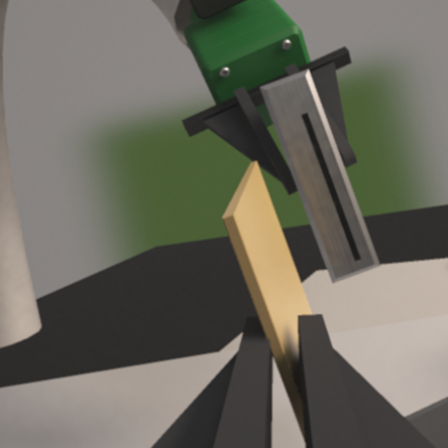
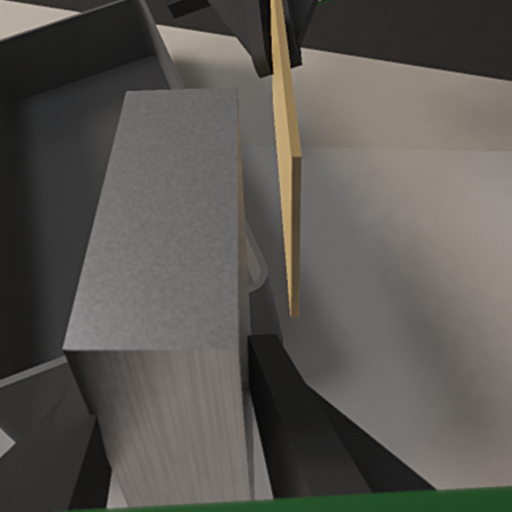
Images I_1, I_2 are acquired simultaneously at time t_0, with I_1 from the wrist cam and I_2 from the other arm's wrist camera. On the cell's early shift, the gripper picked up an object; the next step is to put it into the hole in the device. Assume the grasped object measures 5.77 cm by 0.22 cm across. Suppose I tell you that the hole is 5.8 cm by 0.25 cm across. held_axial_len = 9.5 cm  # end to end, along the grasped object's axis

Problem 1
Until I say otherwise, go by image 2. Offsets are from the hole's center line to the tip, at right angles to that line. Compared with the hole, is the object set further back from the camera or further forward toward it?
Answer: Further back
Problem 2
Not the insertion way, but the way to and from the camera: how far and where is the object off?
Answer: 8.9 mm too far from the camera
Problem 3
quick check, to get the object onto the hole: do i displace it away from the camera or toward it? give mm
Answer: toward the camera, 8.9 mm
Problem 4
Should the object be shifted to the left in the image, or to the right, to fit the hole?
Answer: It should be shifted to the left.
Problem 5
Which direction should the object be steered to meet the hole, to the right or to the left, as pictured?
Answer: It should be steered to the left.
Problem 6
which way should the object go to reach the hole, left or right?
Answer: left
